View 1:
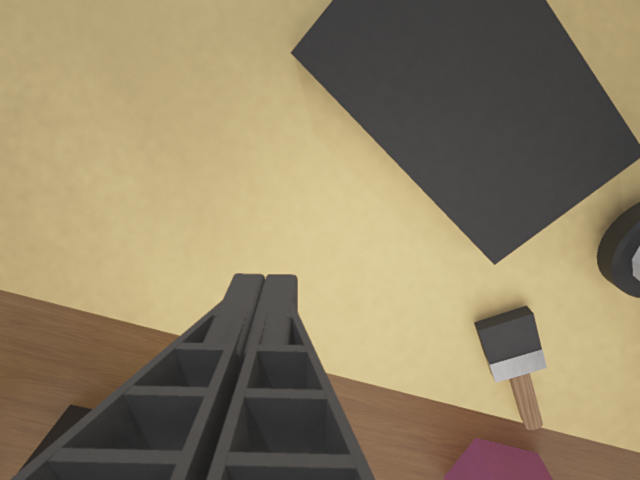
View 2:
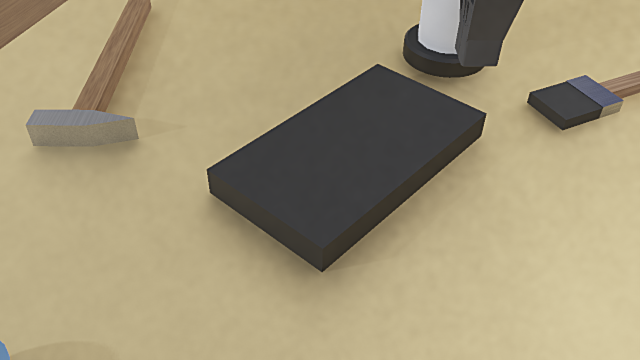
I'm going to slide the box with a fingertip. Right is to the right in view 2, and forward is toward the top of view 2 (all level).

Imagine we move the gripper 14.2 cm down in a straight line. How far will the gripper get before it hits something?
All the way
